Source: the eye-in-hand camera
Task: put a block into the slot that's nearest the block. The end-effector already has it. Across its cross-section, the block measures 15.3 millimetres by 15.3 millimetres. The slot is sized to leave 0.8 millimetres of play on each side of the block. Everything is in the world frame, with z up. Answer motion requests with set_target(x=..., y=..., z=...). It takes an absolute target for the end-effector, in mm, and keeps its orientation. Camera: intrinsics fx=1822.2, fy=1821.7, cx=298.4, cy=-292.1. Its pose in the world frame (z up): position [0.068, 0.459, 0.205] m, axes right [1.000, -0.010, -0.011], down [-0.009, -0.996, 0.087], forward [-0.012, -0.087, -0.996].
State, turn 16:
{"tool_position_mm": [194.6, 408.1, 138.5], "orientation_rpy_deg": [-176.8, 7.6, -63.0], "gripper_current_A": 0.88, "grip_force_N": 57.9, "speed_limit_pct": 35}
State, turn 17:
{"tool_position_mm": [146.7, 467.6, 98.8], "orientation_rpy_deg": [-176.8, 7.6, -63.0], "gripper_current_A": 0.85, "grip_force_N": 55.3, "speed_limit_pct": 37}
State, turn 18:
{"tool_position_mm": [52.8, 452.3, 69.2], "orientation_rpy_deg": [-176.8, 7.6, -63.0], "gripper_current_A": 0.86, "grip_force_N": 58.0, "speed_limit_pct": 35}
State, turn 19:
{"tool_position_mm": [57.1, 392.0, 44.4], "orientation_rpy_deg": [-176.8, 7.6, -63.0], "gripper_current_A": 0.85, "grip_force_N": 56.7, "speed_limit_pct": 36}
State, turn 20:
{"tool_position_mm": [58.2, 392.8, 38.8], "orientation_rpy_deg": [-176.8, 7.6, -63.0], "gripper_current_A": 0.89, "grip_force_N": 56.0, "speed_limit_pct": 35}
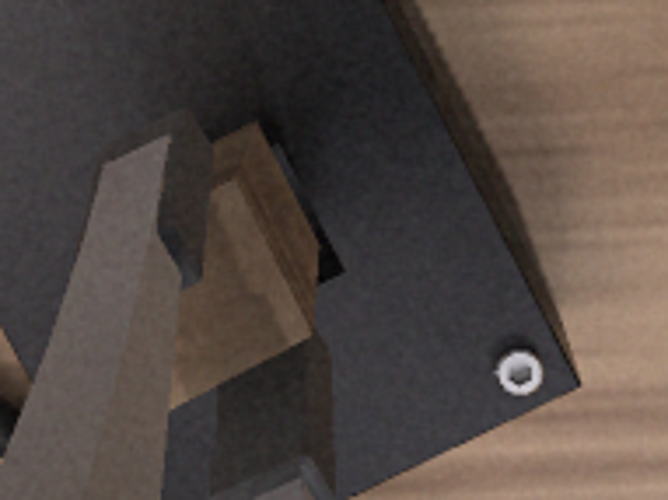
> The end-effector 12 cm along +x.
set_target(x=178.2, y=392.8, z=38.8)
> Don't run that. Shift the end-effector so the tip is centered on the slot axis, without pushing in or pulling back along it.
set_target(x=60.2, y=387.9, z=38.8)
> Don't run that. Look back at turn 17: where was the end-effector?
[146.7, 467.6, 98.8]
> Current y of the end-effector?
392.8 mm
